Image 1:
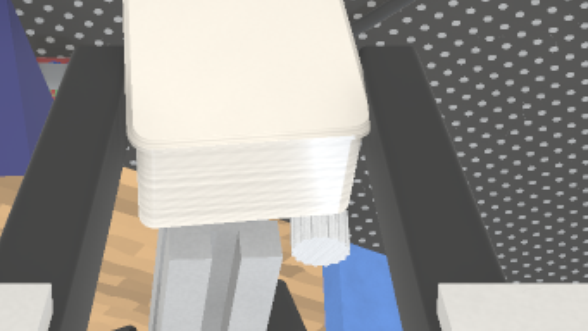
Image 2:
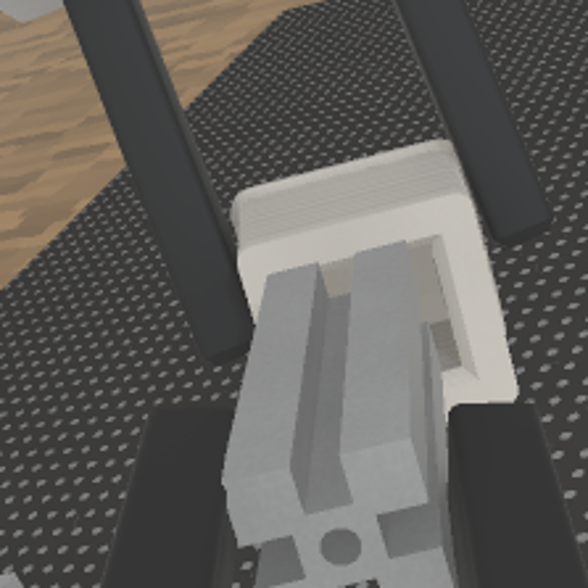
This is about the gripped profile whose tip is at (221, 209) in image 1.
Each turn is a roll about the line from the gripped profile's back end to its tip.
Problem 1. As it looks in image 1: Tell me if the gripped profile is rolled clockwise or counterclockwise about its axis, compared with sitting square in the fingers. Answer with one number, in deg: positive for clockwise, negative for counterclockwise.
15
